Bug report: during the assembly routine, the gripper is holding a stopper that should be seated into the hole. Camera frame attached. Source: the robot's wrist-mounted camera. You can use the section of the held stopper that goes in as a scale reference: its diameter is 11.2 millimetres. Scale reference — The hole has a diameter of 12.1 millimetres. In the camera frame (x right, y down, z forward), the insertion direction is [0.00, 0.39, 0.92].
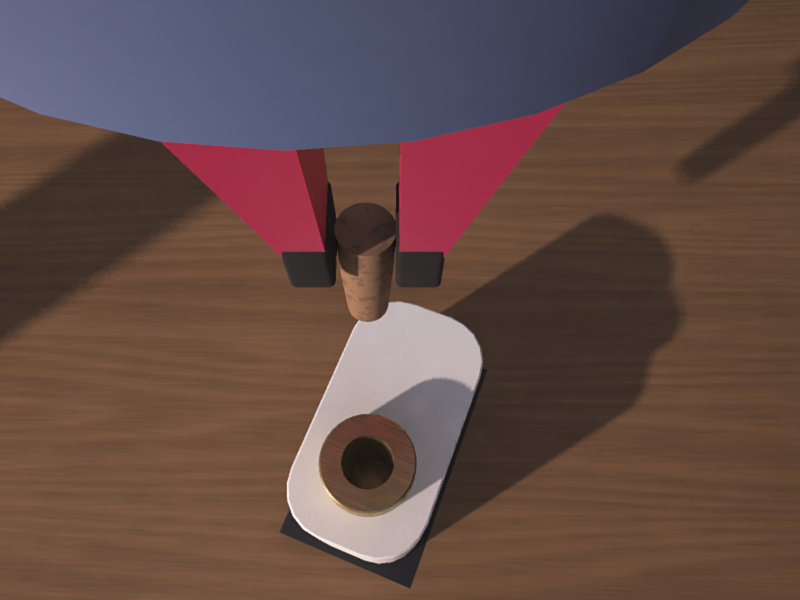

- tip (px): [368, 303]
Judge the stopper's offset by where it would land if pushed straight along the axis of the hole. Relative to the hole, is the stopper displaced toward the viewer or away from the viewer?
Away from the viewer
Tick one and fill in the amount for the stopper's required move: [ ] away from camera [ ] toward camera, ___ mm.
Toward camera, 35.0 mm
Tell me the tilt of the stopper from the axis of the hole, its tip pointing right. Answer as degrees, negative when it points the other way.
-1.3
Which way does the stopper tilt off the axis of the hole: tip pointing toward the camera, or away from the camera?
toward
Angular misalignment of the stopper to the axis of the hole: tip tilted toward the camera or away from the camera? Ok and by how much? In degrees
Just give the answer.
2.1° toward
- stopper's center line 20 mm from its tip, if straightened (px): [364, 266]
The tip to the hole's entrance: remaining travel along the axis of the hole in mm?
Hard to tell when looking along the axis: roughly 6 to 23 mm. A side view would help.
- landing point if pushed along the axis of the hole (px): [369, 317]
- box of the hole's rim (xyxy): [341, 435, 394, 489]
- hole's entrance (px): [367, 461]
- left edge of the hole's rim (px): [341, 465]
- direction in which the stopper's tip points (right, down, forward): [-0.02, 0.43, 0.90]
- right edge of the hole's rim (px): [393, 458]
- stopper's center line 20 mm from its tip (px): [366, 262]
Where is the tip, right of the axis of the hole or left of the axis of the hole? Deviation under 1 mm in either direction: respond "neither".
right
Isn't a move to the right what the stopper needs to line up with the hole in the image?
No
